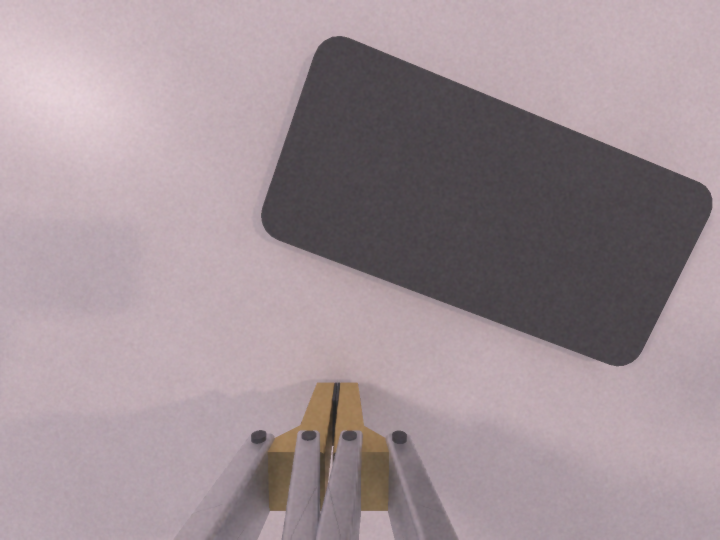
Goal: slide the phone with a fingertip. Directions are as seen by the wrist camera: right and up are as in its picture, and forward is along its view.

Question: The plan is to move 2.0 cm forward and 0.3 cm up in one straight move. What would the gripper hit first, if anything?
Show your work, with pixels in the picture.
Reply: Path of the gripper's tip: [337, 403] to [339, 382]
Height above the table: 0.6 cm to -1.4 cm
After 0.6 cm, a finger hits the table at [340, 376].
Answer: The table

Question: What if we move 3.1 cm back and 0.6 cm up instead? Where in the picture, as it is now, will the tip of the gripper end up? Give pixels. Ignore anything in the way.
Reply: [331, 421]

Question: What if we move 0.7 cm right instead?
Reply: [353, 403]
